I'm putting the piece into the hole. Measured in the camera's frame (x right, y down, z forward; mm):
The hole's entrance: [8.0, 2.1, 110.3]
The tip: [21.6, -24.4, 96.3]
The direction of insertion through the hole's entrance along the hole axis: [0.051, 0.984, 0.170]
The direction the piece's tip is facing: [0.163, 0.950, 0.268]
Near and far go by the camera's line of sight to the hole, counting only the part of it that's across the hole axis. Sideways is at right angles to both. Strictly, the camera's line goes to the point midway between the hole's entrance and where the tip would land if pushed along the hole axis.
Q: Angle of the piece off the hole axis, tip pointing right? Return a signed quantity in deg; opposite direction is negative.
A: +6
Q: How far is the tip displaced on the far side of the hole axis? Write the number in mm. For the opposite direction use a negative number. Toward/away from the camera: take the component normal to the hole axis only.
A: -7
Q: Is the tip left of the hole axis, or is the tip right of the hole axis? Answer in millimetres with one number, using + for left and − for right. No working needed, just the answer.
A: -16
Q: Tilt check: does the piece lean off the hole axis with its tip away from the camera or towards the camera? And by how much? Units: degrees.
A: away, 7 degrees
